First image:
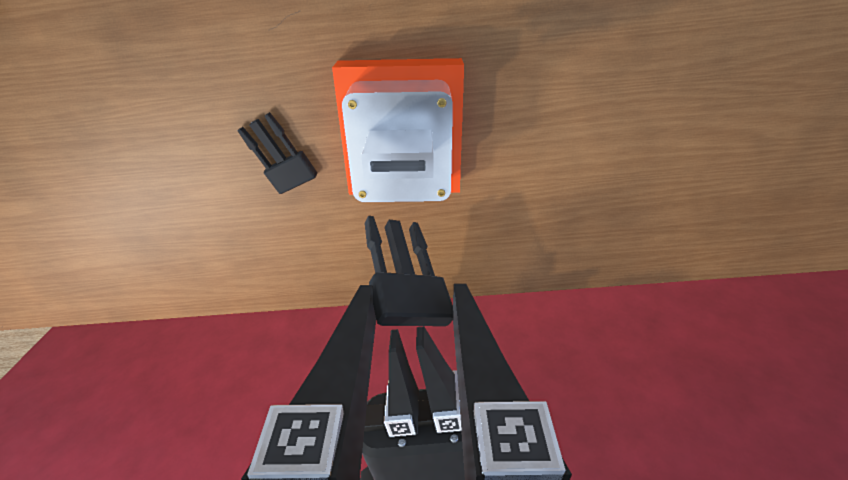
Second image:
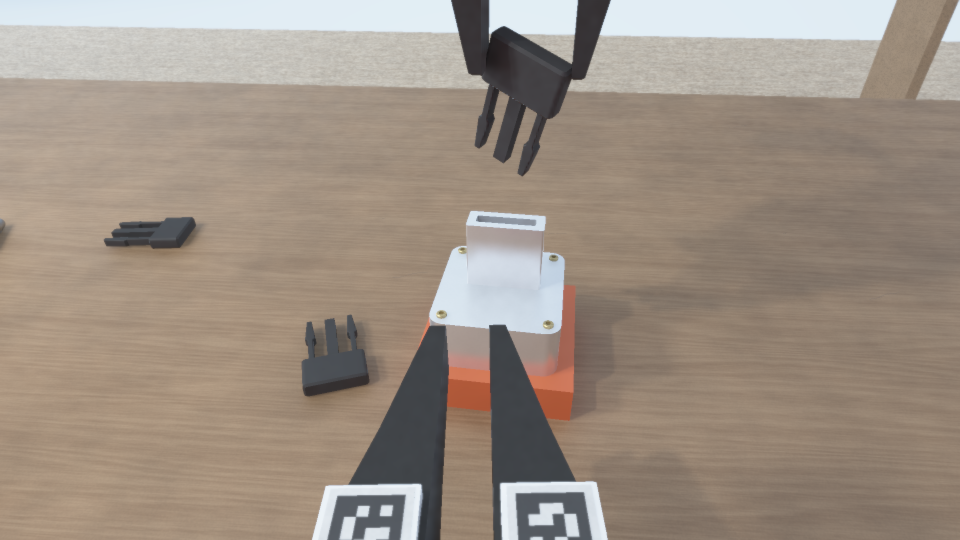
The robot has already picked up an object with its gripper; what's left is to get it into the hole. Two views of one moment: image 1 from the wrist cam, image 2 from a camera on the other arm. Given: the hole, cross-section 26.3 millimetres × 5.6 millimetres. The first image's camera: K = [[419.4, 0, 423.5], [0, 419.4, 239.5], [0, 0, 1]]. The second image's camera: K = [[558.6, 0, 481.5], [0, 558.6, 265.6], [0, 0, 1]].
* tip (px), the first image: [391, 223]
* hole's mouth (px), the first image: [398, 166]
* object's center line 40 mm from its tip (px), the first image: [413, 303]
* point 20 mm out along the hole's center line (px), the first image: [395, 185]
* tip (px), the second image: [501, 157]
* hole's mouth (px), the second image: [506, 220]
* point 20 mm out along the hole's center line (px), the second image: [507, 178]
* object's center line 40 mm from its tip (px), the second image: [527, 68]
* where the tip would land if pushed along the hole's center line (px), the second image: [499, 232]
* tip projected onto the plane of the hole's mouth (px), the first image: [395, 186]

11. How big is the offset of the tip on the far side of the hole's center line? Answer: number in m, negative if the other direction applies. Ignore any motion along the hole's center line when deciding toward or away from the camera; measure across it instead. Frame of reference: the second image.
-0.0106

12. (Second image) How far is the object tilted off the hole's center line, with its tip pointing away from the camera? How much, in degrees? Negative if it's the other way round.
19

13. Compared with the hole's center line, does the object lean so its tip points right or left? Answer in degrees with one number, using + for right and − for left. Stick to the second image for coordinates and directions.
-12

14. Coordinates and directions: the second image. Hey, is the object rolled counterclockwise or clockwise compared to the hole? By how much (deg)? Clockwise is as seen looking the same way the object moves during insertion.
clockwise, 25 degrees

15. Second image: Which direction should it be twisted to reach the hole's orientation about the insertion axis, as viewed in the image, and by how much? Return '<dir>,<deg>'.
counterclockwise,25

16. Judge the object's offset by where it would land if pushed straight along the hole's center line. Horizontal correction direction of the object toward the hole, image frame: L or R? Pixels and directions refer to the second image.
R

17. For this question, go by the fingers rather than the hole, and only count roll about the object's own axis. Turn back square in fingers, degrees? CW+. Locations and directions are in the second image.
-27°

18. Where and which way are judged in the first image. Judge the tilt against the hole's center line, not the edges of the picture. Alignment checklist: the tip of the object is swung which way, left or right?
left

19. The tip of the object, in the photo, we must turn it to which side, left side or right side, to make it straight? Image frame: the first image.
right
